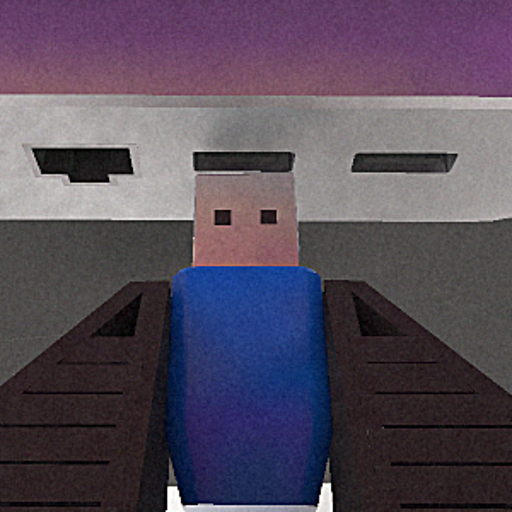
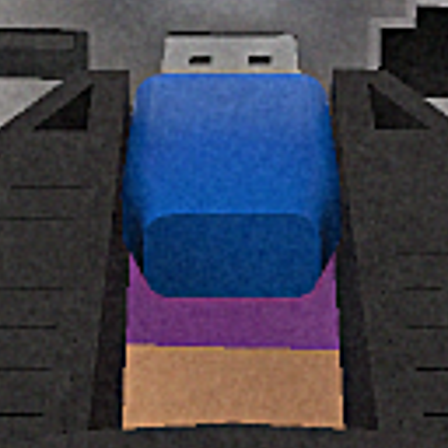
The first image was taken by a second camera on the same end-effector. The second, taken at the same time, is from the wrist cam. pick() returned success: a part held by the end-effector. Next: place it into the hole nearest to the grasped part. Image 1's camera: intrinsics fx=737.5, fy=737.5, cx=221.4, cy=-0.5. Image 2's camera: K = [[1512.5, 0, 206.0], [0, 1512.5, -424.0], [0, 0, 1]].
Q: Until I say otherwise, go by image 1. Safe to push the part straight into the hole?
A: Not yet. Shift the part 1 mm toward the viewer. Then push it straight in.

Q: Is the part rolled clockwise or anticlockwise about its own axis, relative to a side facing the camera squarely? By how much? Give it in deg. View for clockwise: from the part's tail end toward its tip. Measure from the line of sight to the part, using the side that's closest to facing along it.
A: 0°

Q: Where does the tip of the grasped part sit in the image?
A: [245, 181]

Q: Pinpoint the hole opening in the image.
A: [243, 162]

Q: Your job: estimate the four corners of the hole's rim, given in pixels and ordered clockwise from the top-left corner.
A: [192, 151], [295, 152], [292, 172], [193, 171]

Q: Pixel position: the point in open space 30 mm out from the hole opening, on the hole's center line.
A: [247, 439]

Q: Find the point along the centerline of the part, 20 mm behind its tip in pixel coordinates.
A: [247, 355]

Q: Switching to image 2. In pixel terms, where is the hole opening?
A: [231, 58]

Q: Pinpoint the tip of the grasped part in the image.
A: [230, 58]

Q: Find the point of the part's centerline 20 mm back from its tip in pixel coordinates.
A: [231, 163]

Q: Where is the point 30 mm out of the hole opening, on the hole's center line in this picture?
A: [233, 227]

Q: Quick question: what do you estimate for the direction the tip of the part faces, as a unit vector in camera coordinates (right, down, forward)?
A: [0.01, -0.10, 0.99]

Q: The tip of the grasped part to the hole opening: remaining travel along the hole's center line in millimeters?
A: 2 mm

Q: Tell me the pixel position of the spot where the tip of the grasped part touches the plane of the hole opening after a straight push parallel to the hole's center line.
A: [230, 48]

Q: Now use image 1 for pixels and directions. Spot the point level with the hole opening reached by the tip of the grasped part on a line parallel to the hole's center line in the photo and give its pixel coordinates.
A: [244, 165]
